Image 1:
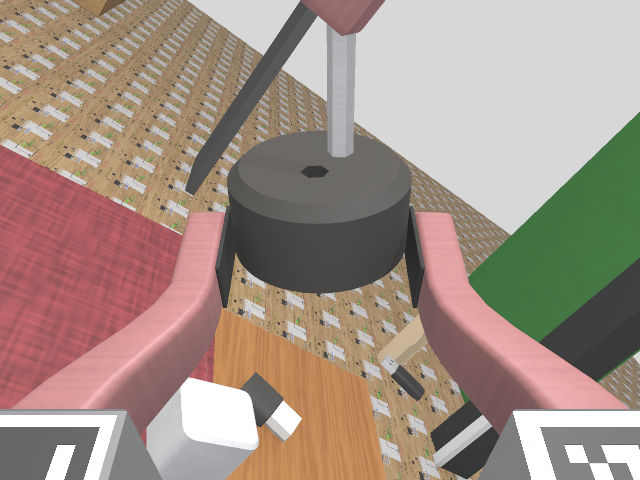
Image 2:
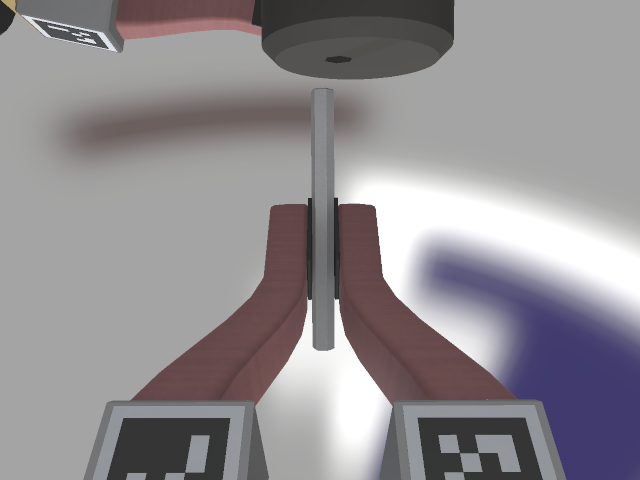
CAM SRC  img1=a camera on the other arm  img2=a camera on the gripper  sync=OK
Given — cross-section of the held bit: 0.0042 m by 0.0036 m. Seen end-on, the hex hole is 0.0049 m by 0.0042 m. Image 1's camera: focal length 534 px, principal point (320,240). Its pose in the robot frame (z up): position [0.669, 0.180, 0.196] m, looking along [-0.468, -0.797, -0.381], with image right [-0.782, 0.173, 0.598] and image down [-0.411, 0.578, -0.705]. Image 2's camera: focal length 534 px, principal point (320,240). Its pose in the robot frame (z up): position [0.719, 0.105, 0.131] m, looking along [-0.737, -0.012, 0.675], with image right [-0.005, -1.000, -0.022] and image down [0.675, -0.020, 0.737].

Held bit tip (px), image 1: (340,153)
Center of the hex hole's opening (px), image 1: (314,171)
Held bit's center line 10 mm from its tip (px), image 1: (340,92)
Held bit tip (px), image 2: (322,89)
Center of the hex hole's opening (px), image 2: (338,59)
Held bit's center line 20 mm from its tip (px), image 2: (322,203)
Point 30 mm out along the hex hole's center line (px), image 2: (338,236)
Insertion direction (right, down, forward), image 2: [0.00, -1.00, -0.08]
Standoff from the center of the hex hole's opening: 4.2 mm
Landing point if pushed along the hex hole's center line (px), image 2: (322,65)
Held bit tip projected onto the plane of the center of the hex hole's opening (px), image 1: (340,176)

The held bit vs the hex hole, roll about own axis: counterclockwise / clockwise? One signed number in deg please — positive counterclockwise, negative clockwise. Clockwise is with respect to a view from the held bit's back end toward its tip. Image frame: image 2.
-13

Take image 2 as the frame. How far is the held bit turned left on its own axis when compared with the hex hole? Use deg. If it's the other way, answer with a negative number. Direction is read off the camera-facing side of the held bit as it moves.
-13

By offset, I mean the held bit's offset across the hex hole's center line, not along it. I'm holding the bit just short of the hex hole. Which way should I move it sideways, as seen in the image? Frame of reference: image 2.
Right.

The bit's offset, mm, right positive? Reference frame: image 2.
-2.8 mm

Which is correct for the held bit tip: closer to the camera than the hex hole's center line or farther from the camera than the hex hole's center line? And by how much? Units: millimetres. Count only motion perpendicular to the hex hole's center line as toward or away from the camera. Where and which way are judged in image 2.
3.7 mm farther

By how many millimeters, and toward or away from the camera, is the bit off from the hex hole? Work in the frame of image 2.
3.7 mm away from the camera.

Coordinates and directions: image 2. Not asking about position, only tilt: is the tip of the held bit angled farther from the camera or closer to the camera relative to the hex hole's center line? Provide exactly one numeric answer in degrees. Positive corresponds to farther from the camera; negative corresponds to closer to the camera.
0
